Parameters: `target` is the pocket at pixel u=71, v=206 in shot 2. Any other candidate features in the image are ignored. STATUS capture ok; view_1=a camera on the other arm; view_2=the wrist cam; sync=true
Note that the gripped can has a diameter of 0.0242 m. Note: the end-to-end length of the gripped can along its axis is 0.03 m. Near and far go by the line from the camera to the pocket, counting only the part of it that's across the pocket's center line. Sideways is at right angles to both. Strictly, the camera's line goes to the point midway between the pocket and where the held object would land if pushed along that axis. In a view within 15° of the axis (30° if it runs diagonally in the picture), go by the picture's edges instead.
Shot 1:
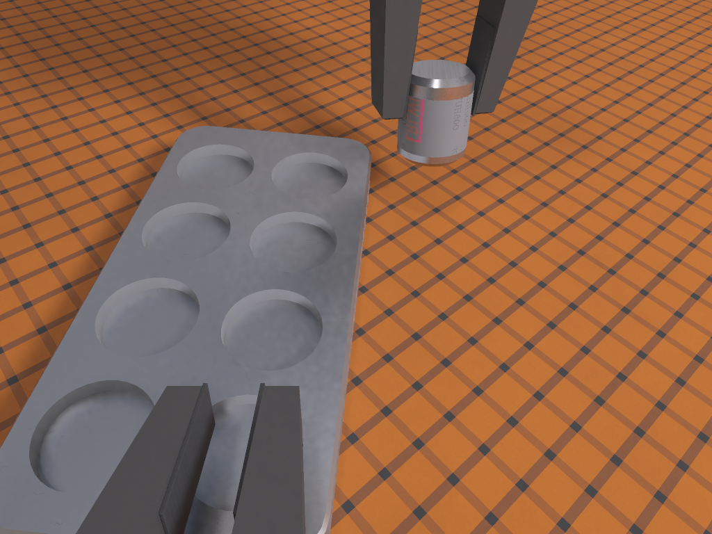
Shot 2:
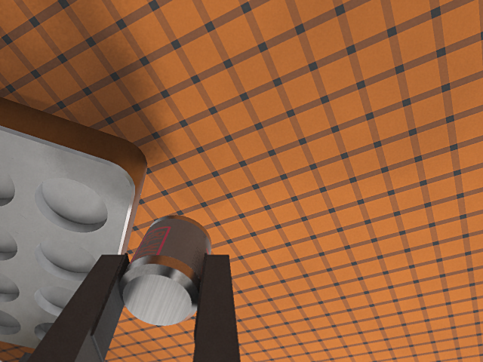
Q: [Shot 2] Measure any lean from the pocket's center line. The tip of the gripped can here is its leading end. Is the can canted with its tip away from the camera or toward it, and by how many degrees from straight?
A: Tip away from the camera, 8°
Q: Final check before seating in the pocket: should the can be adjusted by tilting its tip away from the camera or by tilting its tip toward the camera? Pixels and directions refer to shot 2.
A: It should be adjusted by tilting its tip 8° toward the camera.
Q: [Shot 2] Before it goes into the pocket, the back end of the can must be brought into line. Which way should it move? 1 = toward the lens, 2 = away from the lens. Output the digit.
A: 2
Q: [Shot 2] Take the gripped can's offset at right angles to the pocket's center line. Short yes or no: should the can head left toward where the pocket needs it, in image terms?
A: Yes
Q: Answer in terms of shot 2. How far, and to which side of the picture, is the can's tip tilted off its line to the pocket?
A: 5° to the right
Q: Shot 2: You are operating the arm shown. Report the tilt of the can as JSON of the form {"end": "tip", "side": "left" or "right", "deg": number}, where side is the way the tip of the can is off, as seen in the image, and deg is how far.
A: {"end": "tip", "side": "right", "deg": 5}
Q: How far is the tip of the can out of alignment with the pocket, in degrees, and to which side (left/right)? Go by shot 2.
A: 5 degrees, right
